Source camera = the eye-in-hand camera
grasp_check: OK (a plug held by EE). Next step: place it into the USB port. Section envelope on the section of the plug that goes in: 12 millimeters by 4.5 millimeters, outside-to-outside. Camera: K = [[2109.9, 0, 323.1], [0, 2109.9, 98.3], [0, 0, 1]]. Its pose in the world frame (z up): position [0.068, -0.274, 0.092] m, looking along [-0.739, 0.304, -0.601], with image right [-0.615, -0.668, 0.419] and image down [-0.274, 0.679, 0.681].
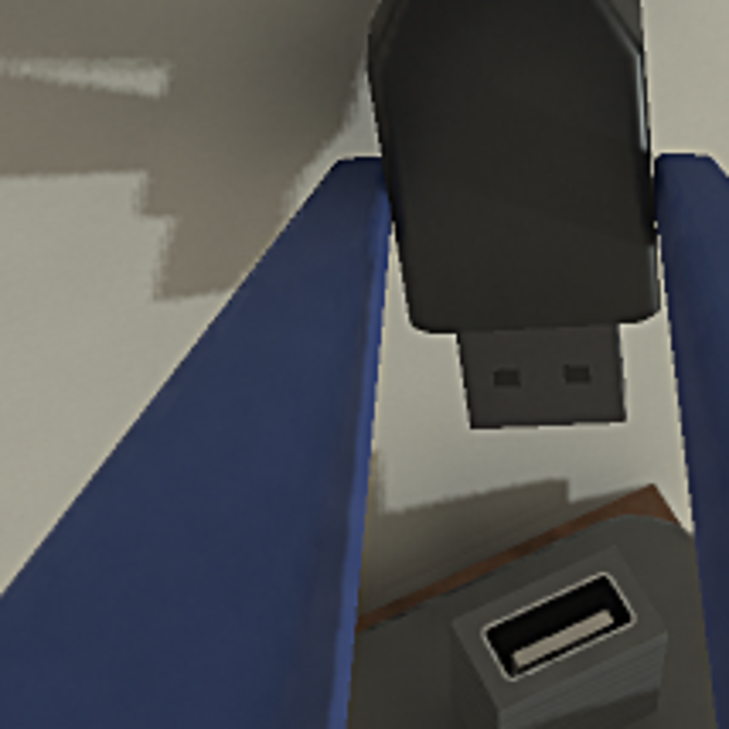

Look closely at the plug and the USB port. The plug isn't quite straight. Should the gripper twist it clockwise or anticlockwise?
anticlockwise
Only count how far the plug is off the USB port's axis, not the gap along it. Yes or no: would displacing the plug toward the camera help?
Yes
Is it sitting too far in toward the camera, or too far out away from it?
Too far out away from it
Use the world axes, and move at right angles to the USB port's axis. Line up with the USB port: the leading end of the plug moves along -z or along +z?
+z
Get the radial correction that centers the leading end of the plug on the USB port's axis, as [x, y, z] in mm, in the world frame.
[-0.5, -0.7, 2.2]
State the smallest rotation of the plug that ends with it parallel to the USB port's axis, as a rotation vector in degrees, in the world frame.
[-8, -10, 0]
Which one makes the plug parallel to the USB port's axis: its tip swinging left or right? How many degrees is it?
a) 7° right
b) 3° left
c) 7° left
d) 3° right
c
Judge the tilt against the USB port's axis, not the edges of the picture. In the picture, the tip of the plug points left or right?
right
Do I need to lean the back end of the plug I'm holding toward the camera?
Yes.
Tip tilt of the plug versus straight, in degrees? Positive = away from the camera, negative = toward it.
-11°
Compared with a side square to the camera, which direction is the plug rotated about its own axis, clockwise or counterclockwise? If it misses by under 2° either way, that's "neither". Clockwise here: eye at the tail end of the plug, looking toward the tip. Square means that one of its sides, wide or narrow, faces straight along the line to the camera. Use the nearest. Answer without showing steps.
Clockwise
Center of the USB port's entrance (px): [558, 626]
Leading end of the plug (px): [547, 406]
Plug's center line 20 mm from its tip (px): [525, 214]
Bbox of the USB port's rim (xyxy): [482, 573, 634, 679]
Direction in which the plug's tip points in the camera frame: [0.15, 0.78, 0.61]
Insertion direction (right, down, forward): [0.06, 0.64, 0.77]
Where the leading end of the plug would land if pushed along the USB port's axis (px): [538, 609]
